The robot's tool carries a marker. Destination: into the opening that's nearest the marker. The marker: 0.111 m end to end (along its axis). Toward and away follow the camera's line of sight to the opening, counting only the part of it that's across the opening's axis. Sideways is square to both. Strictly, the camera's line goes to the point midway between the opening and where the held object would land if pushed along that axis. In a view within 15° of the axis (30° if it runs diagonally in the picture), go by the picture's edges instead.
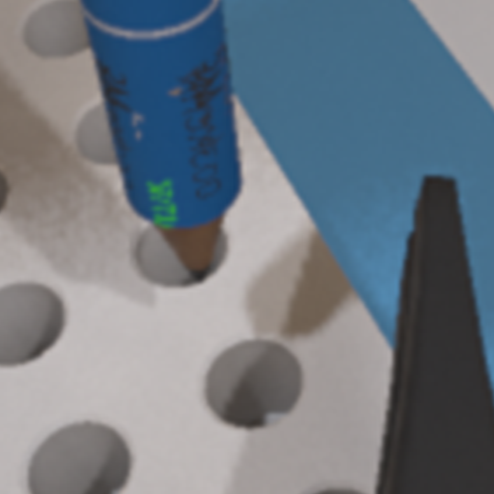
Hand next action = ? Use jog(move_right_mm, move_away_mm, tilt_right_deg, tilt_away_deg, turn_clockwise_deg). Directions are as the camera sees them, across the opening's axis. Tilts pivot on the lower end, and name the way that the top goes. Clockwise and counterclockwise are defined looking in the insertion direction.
jog(2.3, -4.8, -5, -5, 0)
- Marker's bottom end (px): x=200, y=279
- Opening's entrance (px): x=253, y=380
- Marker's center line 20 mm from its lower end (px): x=181, y=167
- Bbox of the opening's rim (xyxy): [203, 336, 302, 425]
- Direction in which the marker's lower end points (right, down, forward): [-0.03, 0.64, 0.77]
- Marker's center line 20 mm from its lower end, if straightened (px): x=168, y=184
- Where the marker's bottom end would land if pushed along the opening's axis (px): x=226, y=356
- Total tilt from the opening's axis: 8°
